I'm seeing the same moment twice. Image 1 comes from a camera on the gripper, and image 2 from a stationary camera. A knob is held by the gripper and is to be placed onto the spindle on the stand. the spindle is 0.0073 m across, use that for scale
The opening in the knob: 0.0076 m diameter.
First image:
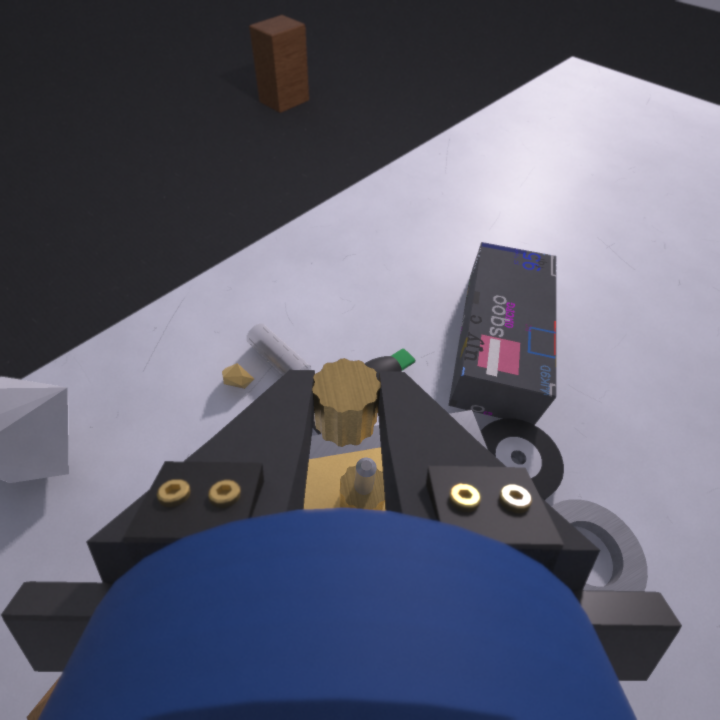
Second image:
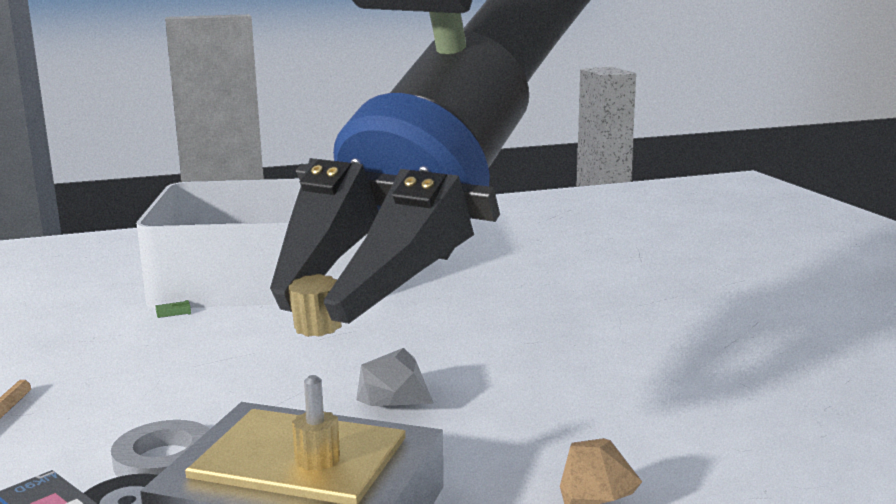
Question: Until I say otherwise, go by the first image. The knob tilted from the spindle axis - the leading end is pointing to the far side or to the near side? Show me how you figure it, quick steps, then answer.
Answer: If it were straight, the knob would be seen about 28° from end-on
It's seen about 33° from end-on
Its top leans 33 - 28 = 5° to the far side, so its leading end points to the near side
So: near side

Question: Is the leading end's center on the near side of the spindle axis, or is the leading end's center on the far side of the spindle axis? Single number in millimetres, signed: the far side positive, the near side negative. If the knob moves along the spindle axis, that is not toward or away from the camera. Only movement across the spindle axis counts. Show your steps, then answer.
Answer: The first image: leading end at [345, 419], spindle at [366, 465]
The second image: leading end at [318, 325], spindle at [312, 376]
Let g be the gap along the axis, d the offset away from the first image's camera, and s the offset to the right in the first image
s ≈ -7.9 mm
In the first image it looks 12.5 mm out along the axis: 0.38 g + 0.92 d + 0.06 s = 12.5
In the second image it looks 19.6 mm out along the axis: 0.91 g - 0.31 d + 0.28 s = 19.6
Solving: g = 25.2 mm, d = 3.7 mm
So: 3.7

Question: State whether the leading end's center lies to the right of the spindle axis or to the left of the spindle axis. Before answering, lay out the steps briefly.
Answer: Leading end at [345, 419], spindle at [366, 465]
Gap along the axis ≈ 25.2 mm
Pushed straight on, it lands at [344, 453]
Its miss has a component of 22.5 px left
Scale that way ≈ 2.86 px/mm
Offset = 22.5 / 2.86 = 7.9 mm
So: left
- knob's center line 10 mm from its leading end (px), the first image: [346, 400]
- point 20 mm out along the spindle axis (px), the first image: [369, 440]
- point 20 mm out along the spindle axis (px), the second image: [309, 331]
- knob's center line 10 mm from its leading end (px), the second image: [315, 302]
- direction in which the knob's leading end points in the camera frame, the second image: [0.05, 0.92, 0.39]
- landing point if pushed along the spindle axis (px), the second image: [321, 384]

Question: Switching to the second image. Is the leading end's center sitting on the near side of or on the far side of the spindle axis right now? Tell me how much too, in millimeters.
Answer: 7.9 mm to the near side

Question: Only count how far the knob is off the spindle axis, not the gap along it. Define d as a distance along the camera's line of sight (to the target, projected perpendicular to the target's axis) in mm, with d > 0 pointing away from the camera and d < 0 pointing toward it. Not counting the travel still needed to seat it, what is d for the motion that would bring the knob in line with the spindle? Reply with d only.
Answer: 7.9
